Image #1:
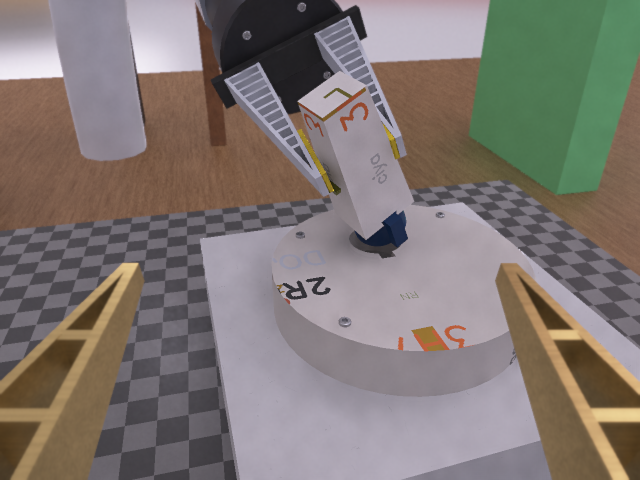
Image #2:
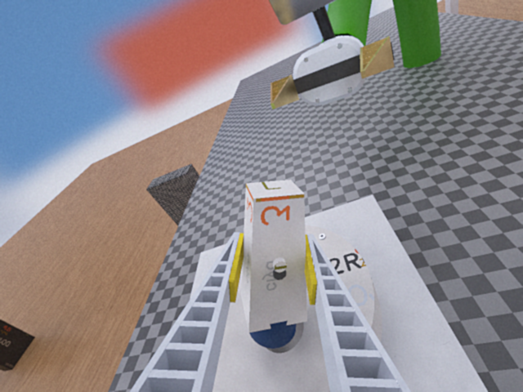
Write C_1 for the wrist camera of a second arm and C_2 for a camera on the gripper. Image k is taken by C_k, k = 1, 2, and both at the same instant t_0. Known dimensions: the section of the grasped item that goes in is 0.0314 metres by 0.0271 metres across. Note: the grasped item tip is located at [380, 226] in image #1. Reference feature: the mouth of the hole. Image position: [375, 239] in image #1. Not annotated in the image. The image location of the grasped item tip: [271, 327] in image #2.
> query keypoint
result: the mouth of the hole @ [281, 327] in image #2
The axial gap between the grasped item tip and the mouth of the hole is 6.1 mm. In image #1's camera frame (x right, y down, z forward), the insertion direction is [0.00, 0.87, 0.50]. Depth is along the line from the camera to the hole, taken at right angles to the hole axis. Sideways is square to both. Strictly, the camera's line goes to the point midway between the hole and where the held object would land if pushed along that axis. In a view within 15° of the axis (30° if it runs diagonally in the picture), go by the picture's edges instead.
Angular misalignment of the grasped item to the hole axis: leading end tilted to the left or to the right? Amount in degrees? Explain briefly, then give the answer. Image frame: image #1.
Leading end at [380, 226]
50 mm back along its center line: [355, 157]
If it were straight, that would be at [387, 133]
The difference has a component of 29.9 px to the left
At about 2.2 px/mm, that's 29.9 / 2.2 = 13.6 mm
Its tail end leans asin(13.6 / 50) = 16° that way, so its leading end points to the right
So: 16° right
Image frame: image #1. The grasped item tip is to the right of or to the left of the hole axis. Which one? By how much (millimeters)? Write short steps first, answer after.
Leading end at [380, 226], hole at [375, 239]
Gap along the axis ≈ 6.1 mm
Pushed straight in, it lands at [380, 236]
Its miss has a component of 4.6 px to the right
Scale that way ≈ 1.93 px/mm
Offset = 4.6 / 1.93 = 2.4 mm
So: 2.4 mm right
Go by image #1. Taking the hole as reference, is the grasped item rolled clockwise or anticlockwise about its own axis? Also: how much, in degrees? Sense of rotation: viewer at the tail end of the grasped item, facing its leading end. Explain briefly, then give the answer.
Across its leading end, its midline runs from [362, 241] to [399, 211]
Matched to the hole, that would run from [359, 237] to [402, 215]
So it's rolled about 15° anticlockwise
So: 15° anticlockwise
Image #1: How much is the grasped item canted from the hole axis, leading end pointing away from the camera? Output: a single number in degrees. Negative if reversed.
23
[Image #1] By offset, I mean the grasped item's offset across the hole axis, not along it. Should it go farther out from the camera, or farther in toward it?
Farther in toward the camera, 3.4 mm.
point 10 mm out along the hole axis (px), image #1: [376, 222]
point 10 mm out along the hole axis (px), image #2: [274, 319]
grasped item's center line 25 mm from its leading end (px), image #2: [272, 293]
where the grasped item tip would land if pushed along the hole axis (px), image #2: [276, 332]
